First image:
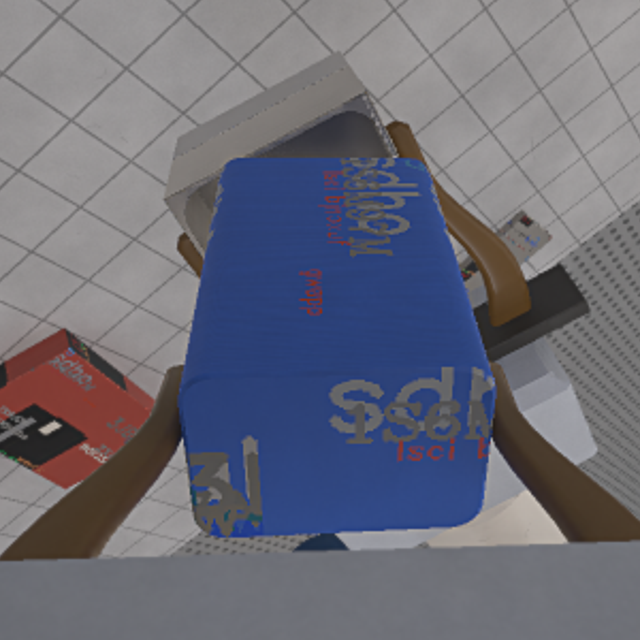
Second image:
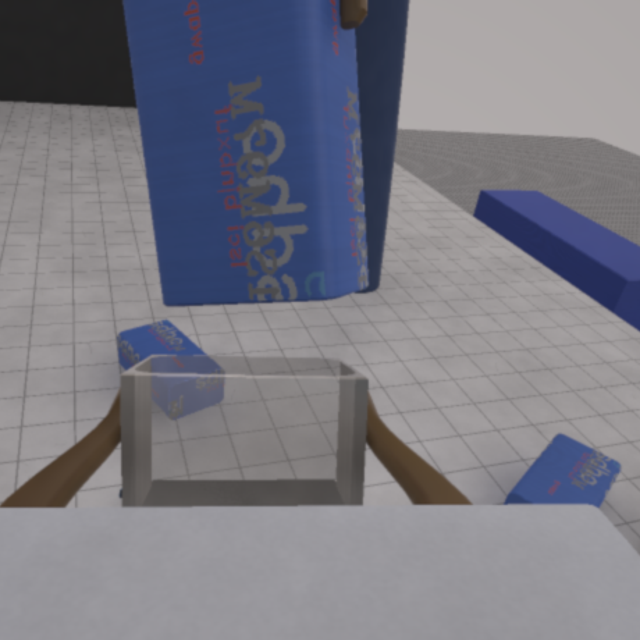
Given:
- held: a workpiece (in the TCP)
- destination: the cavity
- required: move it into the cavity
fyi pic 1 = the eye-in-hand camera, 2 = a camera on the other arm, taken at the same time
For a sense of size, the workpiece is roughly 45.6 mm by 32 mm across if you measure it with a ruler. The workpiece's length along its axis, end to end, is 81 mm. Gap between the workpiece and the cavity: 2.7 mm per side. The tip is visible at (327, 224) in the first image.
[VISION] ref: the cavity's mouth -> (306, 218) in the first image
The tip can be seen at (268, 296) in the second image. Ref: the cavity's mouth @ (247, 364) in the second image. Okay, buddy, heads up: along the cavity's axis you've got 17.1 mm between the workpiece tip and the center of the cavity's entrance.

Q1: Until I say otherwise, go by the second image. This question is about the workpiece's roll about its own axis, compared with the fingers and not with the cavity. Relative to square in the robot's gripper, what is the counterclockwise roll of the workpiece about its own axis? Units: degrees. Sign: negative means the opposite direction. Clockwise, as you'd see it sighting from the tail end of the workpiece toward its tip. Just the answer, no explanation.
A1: 0
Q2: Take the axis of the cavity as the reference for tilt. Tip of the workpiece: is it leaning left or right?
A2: Right.
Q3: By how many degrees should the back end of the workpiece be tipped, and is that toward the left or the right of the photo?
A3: 7°, toward the right.
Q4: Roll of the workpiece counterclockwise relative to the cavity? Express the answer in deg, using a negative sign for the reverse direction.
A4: -27
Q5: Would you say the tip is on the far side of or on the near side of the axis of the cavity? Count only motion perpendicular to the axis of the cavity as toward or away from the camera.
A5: Far side
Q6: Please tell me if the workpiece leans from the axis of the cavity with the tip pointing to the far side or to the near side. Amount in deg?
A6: Far side, 5°
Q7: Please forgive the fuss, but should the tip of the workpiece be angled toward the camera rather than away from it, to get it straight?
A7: Yes
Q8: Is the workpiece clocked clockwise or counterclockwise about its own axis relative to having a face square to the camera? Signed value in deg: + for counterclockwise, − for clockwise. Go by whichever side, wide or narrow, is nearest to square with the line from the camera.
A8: -26
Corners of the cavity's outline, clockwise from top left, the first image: (171, 202), (364, 99), (431, 234), (254, 327)
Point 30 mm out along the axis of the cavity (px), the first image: (316, 262)
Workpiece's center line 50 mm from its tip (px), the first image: (334, 347)
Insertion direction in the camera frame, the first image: [-0.19, -0.46, 0.87]
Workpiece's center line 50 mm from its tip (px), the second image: (248, 81)
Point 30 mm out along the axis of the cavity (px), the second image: (249, 242)
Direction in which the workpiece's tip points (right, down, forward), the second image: [0.08, 0.97, 0.22]
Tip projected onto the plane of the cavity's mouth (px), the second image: (267, 364)
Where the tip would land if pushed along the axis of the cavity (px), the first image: (321, 202)
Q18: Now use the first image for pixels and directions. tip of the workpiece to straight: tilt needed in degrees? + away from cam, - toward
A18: +6°
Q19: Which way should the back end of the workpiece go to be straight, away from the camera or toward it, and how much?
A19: Toward the camera, 6 degrees.
